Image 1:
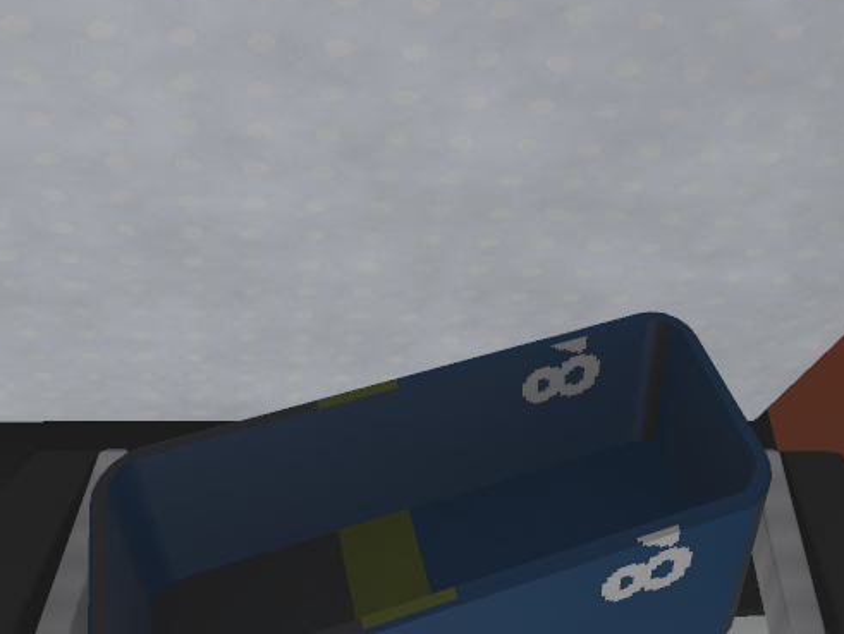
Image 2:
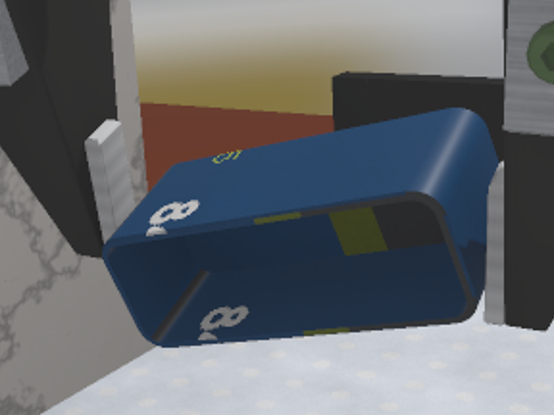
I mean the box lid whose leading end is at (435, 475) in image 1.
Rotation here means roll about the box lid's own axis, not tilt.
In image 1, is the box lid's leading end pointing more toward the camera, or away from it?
toward

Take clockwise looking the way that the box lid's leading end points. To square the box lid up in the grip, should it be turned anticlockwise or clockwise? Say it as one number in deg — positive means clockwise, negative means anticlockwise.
-17.9
